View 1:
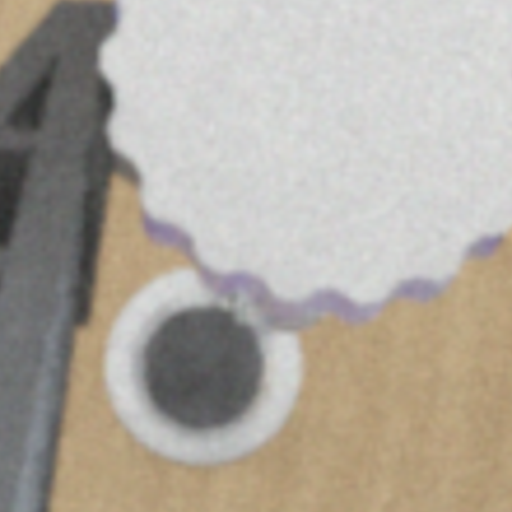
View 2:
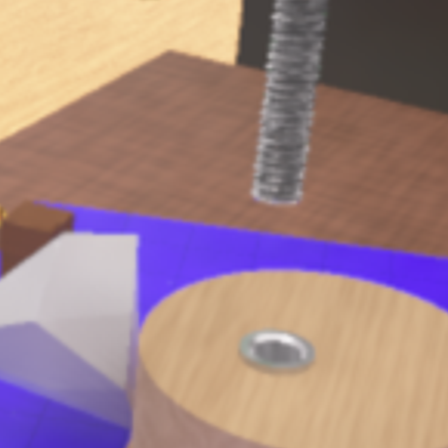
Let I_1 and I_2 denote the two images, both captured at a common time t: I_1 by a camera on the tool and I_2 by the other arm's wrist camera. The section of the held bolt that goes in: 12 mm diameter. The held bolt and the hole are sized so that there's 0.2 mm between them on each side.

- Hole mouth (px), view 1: x=203, y=363
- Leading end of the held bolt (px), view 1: x=279, y=267
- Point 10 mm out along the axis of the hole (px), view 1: x=206, y=339
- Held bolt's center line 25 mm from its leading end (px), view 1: x=294, y=210
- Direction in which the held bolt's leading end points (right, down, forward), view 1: [-0.05, 0.40, 0.92]
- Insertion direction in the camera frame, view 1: [-0.06, 0.48, 0.88]
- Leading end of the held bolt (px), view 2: x=276, y=197
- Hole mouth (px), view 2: x=277, y=348
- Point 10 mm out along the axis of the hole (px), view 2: x=282, y=312
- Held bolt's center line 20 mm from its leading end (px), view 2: x=287, y=111
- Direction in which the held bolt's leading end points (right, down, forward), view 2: [-0.09, 0.85, 0.51]
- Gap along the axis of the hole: 39.3 mm
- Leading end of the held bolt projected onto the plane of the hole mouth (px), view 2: x=256, y=344
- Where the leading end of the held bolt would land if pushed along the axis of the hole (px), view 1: x=257, y=373

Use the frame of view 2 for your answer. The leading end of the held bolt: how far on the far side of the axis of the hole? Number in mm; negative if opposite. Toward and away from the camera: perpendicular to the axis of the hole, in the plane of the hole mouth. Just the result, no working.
0.3

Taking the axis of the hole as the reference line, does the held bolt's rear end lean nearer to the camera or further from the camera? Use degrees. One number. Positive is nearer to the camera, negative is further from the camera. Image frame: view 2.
-5

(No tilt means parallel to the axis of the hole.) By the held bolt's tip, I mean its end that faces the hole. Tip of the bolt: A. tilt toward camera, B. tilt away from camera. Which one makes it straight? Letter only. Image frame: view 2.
B

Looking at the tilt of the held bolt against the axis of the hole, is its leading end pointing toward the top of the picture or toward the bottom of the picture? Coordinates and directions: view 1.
Up

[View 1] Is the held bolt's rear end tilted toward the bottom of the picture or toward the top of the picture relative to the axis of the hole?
Down

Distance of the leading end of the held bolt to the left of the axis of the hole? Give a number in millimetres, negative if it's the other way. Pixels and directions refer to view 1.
-5.4

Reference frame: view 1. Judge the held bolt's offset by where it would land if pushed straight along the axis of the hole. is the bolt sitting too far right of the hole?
yes
